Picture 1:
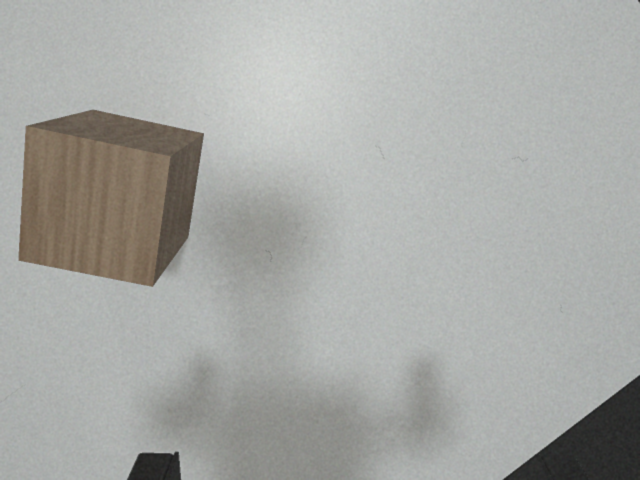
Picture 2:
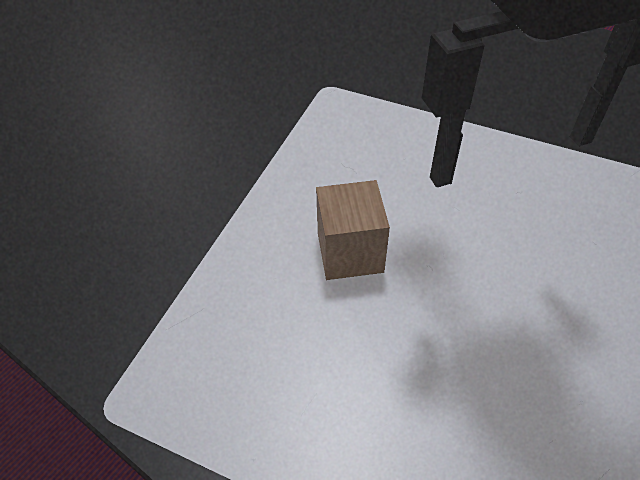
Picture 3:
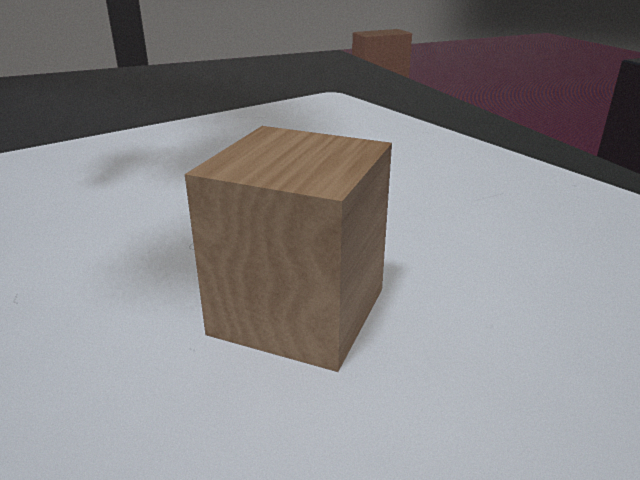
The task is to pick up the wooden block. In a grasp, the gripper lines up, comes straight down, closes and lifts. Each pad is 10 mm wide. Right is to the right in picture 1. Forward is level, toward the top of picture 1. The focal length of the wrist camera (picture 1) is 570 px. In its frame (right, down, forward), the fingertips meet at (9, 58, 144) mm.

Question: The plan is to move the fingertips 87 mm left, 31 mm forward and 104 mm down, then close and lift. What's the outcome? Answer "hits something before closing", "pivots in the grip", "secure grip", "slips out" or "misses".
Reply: secure grip

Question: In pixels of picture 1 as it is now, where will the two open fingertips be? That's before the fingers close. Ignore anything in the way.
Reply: (21, 229) and (238, 231)

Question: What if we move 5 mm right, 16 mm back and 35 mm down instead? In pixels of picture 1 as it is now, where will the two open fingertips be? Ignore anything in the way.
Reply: (224, 433) and (502, 435)

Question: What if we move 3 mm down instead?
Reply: (183, 459) and (527, 461)

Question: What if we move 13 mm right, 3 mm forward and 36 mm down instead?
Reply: (249, 381) and (535, 382)

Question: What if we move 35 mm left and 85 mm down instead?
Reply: (141, 318) and (366, 320)

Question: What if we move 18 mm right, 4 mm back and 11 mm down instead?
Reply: (257, 453) and (583, 455)
